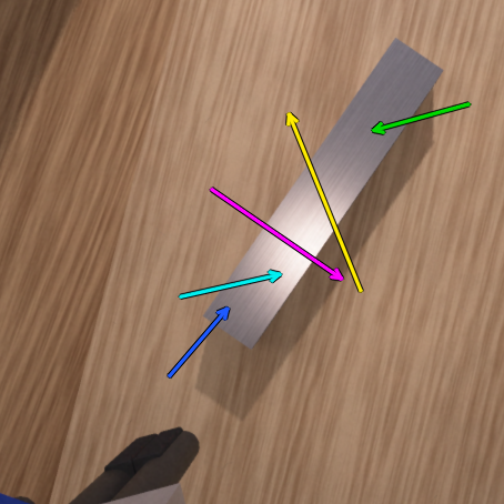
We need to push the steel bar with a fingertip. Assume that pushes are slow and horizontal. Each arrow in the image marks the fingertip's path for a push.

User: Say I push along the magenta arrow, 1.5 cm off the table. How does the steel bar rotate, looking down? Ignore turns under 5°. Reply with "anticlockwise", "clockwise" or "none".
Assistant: anticlockwise
